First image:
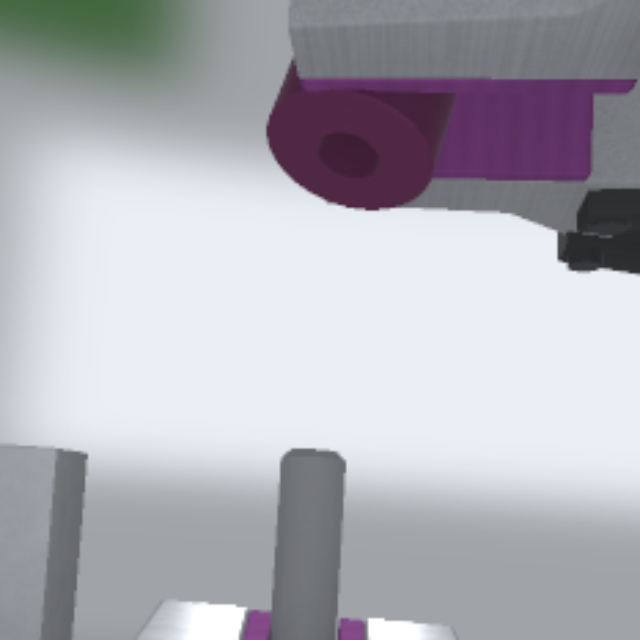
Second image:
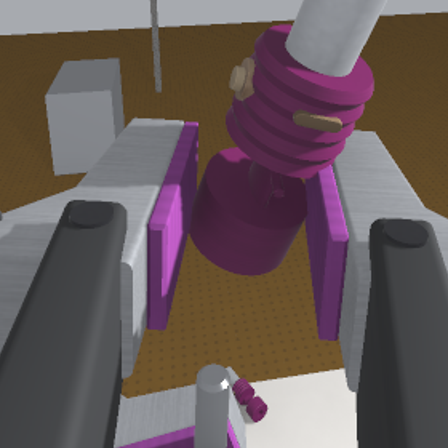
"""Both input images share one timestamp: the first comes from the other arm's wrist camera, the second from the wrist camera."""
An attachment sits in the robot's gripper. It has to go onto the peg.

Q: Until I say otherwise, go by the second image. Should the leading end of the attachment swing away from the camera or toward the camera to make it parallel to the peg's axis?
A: Toward

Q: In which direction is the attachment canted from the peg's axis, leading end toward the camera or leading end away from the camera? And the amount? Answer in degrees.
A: Away, 12.8°

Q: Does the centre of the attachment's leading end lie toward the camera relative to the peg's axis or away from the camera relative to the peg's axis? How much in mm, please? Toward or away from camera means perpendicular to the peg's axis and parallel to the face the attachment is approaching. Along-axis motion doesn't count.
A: Toward, 1 mm

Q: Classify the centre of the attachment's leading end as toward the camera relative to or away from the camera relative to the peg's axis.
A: Toward

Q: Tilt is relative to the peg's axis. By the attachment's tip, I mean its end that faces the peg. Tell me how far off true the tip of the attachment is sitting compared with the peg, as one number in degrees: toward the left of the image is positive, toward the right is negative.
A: 16.4°

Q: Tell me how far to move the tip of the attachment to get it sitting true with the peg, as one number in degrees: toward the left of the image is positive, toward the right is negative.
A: -16.4°
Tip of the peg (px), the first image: (314, 451)
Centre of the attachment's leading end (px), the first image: (348, 155)
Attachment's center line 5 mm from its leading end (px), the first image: (361, 118)
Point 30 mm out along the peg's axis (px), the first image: (332, 147)
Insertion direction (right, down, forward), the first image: [-0.06, 0.99, -0.11]
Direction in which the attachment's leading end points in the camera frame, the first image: [-0.28, 0.89, -0.37]
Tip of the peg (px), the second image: (213, 374)
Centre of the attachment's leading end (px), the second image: (237, 231)
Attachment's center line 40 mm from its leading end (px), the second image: (332, 25)
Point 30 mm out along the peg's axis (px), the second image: (219, 227)
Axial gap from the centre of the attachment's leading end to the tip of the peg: 30 mm
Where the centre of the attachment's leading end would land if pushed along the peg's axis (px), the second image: (229, 381)
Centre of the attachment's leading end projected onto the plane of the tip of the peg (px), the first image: (330, 455)

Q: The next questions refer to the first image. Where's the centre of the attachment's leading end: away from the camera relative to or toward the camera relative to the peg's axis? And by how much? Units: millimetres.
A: Away, 3 mm

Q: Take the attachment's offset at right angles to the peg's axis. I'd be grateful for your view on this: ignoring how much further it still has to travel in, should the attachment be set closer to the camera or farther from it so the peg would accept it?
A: closer
